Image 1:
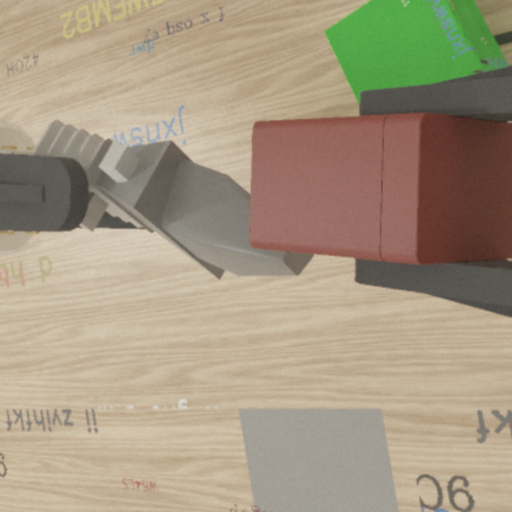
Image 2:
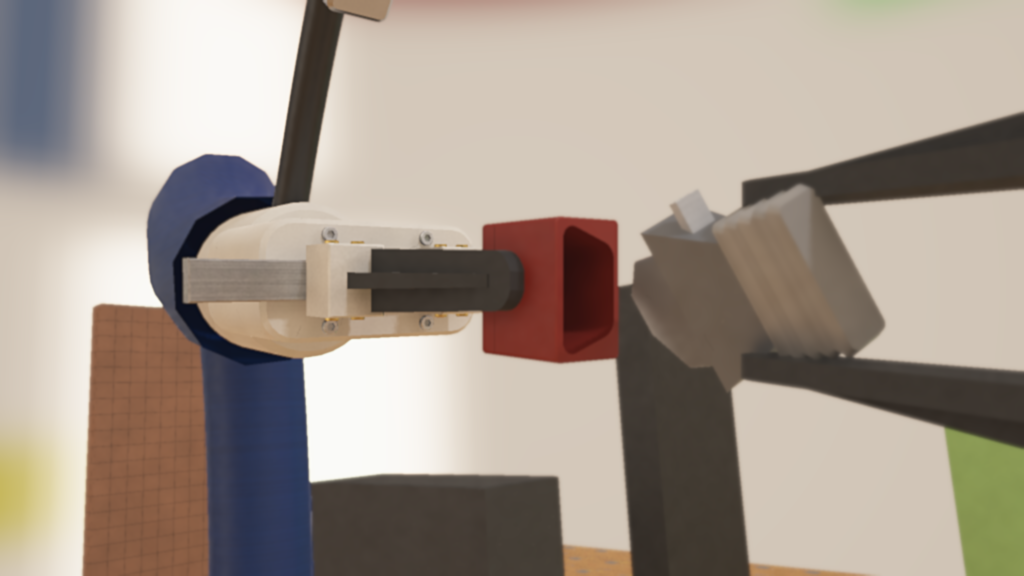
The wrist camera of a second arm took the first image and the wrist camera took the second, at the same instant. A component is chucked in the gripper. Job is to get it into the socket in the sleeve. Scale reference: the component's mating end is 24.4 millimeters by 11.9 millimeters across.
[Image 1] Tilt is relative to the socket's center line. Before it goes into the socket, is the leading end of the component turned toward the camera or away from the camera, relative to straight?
away
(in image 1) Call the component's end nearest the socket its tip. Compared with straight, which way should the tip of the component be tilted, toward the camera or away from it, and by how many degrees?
Toward the camera, 10°
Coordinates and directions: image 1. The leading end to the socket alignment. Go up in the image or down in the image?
Up
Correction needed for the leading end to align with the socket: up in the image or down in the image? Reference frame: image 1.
Up
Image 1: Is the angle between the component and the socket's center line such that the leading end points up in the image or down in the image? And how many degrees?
15° down
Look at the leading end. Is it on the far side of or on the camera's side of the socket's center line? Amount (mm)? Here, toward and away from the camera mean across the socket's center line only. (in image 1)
5 mm to the far side
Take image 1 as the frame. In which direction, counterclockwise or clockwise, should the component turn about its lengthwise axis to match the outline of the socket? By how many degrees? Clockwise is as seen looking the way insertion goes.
27° clockwise
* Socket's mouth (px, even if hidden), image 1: (317, 186)
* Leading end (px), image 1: (297, 255)
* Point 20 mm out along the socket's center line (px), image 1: (223, 183)
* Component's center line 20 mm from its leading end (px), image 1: (203, 217)
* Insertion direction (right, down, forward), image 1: [0.61, 0.02, -0.79]
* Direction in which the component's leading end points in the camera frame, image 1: [0.70, 0.30, -0.65]
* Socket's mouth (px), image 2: (589, 289)
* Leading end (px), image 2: (650, 309)
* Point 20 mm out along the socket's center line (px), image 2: (658, 290)
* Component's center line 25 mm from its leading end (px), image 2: (720, 294)
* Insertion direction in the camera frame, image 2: [-0.60, -0.01, 0.80]
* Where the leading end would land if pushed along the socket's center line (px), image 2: (626, 308)
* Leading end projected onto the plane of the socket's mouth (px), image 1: (333, 259)
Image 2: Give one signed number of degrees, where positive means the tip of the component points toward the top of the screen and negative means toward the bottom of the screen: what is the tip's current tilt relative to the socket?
-8
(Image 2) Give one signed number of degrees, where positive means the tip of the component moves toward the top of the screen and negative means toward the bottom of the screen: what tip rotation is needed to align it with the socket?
8
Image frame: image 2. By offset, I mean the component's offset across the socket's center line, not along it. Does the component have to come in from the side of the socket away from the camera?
Yes
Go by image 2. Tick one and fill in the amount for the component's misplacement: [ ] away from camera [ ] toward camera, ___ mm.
Away from camera, 12 mm
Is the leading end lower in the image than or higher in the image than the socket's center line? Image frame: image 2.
Lower
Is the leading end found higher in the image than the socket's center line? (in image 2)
No
